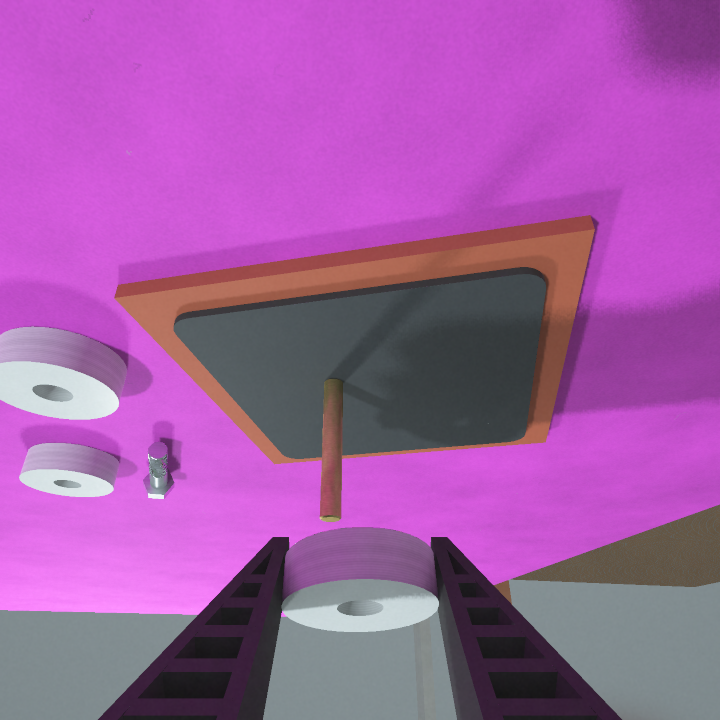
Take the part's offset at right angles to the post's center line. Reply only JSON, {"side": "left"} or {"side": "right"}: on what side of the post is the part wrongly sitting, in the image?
{"side": "right"}
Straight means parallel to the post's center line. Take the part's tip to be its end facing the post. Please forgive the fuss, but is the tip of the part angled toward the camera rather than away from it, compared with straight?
No
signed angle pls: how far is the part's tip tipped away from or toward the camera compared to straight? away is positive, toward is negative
+11°
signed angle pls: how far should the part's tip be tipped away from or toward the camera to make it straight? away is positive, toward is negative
-11°
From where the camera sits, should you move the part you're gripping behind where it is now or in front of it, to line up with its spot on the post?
Behind
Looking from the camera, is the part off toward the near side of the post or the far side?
Near side
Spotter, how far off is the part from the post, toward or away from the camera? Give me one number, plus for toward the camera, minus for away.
+5.6 mm
